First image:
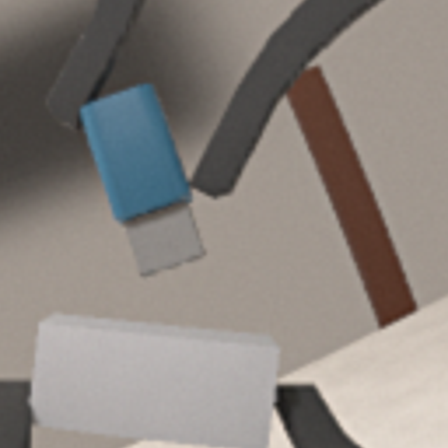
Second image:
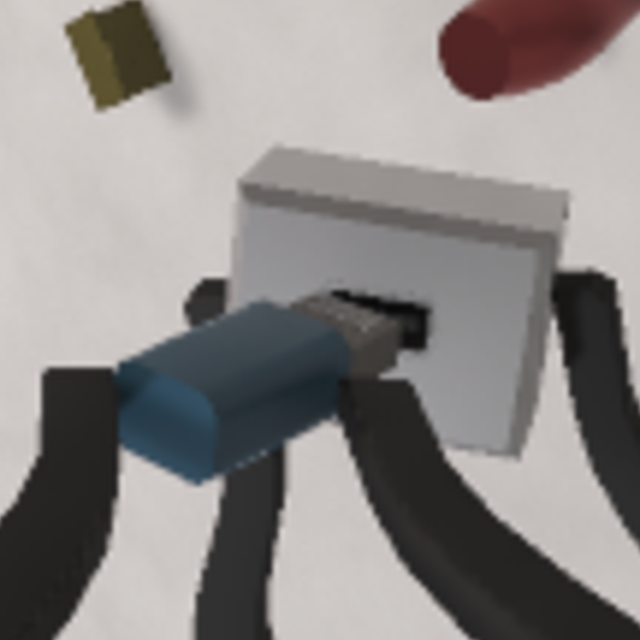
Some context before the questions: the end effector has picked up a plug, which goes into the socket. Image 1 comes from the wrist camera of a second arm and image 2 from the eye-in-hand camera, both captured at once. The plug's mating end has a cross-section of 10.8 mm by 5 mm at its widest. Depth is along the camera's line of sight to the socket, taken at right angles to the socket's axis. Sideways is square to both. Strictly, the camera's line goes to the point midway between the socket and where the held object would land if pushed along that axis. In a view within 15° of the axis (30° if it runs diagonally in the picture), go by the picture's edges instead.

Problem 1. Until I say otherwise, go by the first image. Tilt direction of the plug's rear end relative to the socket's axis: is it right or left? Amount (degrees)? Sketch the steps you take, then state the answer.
Leading end at (173, 266)
20 mm back along its center line: (134, 149)
If it were straight, that would be at (185, 143)
The difference has a component of 50.2 px left
At about 6.19 px/mm, that's 50.2 / 6.19 = 8.1 mm
Its rear end leans asin(8.1 / 20) = 24° that way, so its leading end points right
Answer: 24 degrees left

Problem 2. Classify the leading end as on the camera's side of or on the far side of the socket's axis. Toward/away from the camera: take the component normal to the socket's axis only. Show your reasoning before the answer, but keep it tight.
The first image: leading end at (173, 266), socket at (167, 326)
The second image: leading end at (357, 329), socket at (377, 320)
Let g be the gap along the axis, d the offset away from the first image's camera, and s the offset to the right in the first image
s ≈ 0.0 mm
In the first image it looks 9.5 mm out along the axis: 1.0 g - 0.02 d = 9.5
In the second image it looks 1.7 mm out along the axis: 0.41 g - 0.81 d - 0.42 s = 1.7
Solving: g = 9.6 mm, d = 2.7 mm
Answer: far side

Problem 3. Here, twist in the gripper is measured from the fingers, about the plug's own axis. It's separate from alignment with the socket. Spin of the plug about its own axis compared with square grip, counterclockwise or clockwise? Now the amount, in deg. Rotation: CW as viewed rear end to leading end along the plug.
2 degrees counterclockwise

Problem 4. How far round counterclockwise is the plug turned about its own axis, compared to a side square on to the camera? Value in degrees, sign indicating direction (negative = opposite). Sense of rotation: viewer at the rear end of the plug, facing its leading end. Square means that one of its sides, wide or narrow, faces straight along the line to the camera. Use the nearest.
-4
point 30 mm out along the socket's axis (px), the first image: (186, 136)
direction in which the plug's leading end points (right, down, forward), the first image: [0.29, 0.94, -0.18]
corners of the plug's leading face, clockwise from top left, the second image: (316, 289), (403, 323), (398, 369), (312, 334)
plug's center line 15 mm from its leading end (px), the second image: (260, 375)
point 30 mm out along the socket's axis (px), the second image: (306, 441)
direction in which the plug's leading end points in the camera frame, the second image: [0.74, -0.18, 0.65]
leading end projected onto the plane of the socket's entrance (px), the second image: (377, 295)
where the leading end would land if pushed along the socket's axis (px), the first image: (167, 326)

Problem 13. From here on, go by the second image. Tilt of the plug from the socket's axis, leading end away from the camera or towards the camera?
towards
